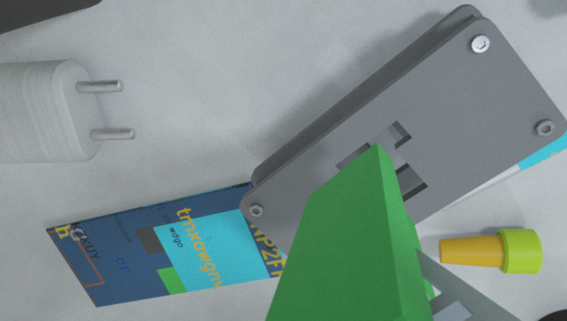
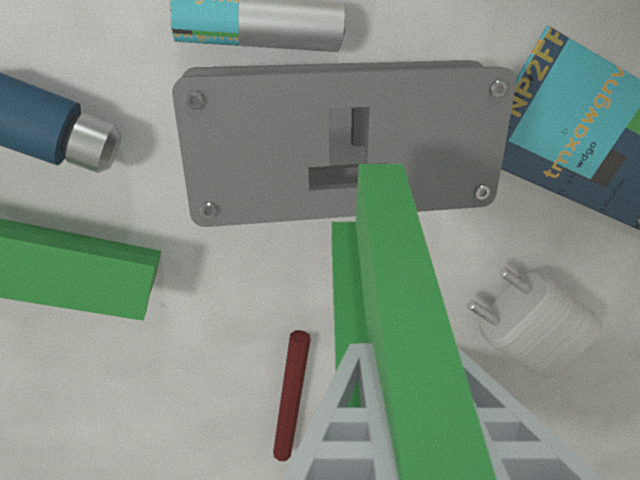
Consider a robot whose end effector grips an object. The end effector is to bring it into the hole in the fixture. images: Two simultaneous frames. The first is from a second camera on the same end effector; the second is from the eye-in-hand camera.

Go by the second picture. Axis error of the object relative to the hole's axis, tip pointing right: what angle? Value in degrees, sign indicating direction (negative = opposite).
9
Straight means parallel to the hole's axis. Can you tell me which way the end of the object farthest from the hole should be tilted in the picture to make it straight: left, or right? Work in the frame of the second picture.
Right
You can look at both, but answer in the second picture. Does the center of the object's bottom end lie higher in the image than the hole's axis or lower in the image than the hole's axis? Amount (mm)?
Lower, 7 mm
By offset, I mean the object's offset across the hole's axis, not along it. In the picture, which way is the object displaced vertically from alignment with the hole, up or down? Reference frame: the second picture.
Down
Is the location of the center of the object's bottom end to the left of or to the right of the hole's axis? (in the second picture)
Right
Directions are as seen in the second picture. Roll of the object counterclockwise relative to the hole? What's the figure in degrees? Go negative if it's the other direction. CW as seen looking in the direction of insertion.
0
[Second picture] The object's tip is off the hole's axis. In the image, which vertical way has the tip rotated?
Up
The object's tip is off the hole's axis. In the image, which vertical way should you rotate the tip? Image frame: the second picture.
Down
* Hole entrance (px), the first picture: (389, 170)
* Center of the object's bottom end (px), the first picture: (370, 201)
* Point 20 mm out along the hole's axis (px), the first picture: (393, 206)
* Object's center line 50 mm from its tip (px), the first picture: (375, 302)
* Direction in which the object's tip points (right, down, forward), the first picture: [0.16, -0.23, 0.96]
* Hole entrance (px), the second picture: (348, 149)
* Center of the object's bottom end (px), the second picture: (377, 204)
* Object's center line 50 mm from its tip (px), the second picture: (407, 374)
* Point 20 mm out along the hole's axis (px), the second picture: (365, 171)
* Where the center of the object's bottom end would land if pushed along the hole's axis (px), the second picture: (355, 172)
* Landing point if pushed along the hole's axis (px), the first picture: (369, 158)
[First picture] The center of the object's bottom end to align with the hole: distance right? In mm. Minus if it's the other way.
6
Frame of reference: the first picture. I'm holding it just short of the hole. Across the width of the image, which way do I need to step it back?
To the right.
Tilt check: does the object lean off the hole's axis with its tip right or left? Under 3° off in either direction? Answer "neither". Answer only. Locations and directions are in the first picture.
neither
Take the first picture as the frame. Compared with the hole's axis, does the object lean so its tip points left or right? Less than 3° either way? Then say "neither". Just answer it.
neither
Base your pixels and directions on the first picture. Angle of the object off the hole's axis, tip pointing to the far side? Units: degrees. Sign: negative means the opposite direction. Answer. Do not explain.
14
